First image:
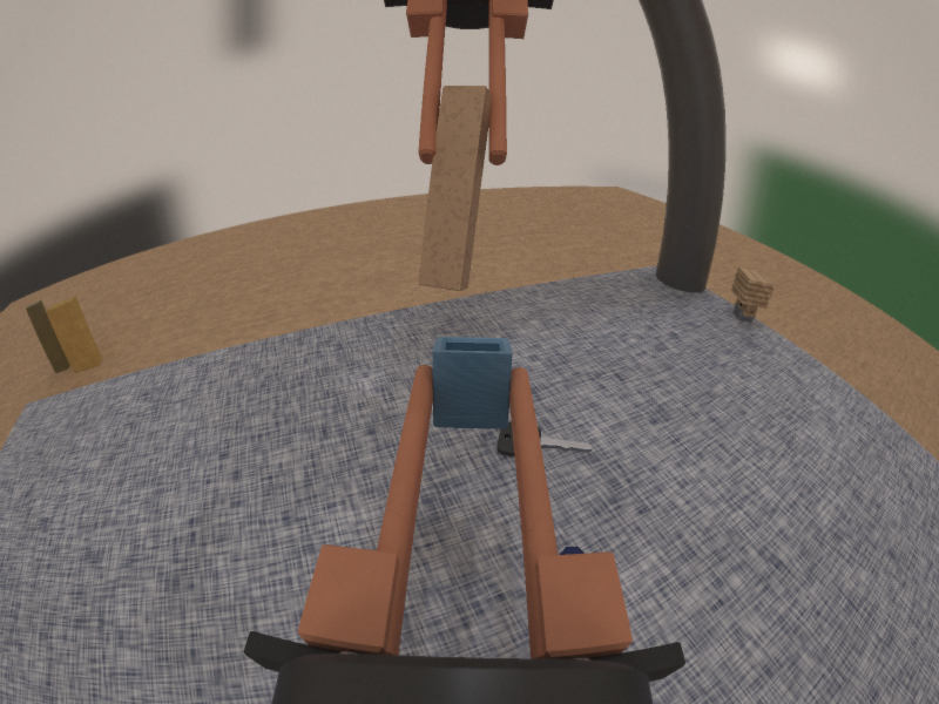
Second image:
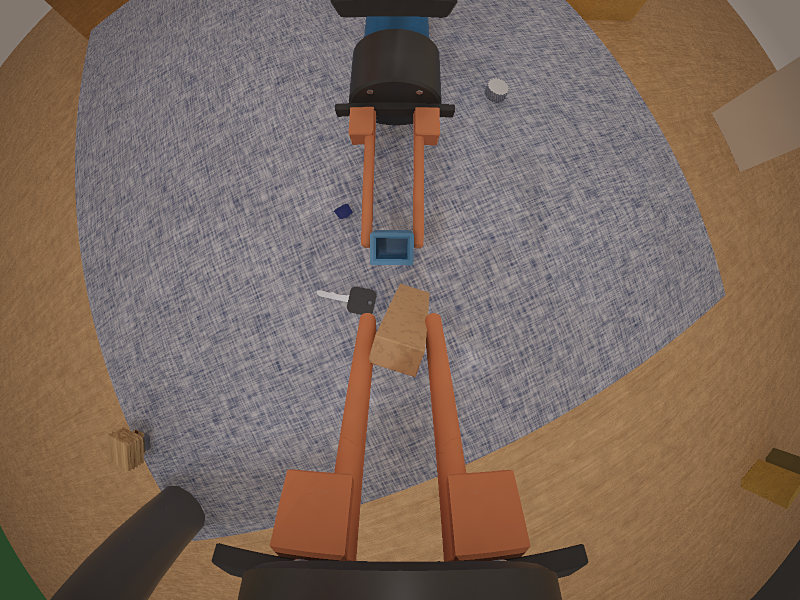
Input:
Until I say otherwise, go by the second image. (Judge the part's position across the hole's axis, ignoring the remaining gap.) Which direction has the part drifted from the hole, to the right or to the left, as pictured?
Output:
It has drifted to the right.
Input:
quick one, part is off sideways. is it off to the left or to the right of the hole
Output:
to the right
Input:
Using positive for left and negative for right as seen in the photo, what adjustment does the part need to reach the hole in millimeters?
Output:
+13 mm
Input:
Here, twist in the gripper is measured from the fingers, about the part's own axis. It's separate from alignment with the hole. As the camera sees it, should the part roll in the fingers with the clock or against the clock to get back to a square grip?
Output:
against the clock
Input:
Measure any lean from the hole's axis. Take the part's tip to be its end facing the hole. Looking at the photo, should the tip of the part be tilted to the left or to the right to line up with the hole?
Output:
To the left.
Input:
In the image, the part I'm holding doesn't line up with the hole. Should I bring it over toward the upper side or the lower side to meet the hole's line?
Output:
upper
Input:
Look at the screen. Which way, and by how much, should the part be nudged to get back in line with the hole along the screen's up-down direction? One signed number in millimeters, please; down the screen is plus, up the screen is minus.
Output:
-27 mm
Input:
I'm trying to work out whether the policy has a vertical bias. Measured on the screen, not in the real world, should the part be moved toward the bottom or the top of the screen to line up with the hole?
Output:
Top
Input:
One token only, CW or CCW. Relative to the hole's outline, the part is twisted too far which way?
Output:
CW
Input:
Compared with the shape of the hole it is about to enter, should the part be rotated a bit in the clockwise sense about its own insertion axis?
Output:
No
